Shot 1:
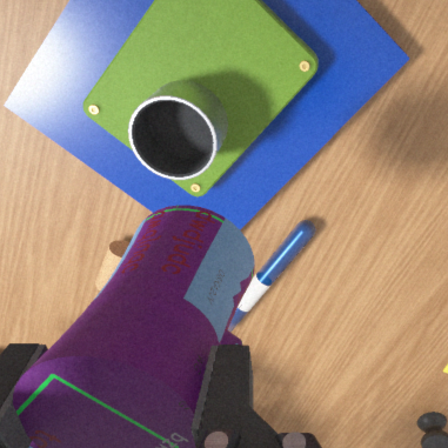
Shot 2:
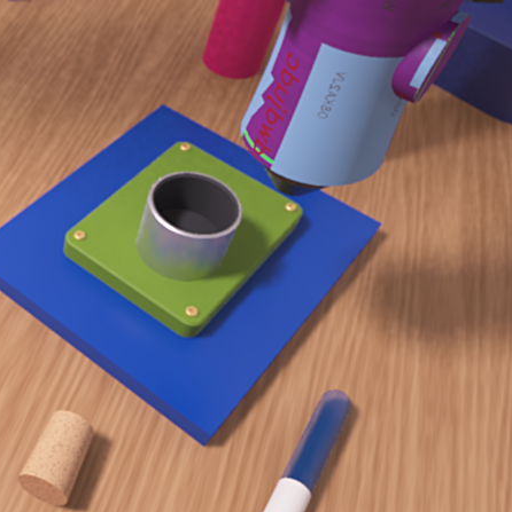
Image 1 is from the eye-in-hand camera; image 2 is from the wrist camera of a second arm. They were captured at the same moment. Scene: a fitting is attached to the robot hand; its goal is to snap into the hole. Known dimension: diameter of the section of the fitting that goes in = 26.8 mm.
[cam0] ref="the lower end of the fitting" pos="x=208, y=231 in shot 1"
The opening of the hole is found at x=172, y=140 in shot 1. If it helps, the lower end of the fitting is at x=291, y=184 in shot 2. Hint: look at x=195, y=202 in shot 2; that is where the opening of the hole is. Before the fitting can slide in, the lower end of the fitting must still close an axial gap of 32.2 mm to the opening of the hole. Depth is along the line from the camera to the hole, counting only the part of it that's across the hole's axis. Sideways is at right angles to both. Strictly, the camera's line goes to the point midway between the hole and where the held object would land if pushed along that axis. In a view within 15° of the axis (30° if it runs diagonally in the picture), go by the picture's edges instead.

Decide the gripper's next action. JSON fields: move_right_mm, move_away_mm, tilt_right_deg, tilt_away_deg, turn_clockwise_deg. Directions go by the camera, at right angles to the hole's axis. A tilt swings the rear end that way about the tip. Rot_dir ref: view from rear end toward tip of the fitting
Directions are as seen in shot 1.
{"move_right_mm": -28.1, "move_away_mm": -9.1, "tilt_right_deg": 2, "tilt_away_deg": -2, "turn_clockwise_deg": 0}
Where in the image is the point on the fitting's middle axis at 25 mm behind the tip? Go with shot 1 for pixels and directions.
x=188, y=270
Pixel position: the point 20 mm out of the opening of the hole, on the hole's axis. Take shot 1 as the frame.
x=157, y=158
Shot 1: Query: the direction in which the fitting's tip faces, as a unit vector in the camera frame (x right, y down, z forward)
[0.05, -0.51, 0.86]
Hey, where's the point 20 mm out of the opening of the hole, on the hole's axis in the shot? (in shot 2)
x=210, y=162
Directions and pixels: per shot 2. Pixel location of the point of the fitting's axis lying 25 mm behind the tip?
x=319, y=120
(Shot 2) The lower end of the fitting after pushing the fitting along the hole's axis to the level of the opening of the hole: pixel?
x=258, y=250
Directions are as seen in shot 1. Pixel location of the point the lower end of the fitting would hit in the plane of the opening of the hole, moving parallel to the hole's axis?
x=224, y=193
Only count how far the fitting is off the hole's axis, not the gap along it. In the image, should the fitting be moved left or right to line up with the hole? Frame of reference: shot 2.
Left
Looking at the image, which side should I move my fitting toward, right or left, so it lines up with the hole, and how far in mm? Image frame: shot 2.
Left, 27 mm
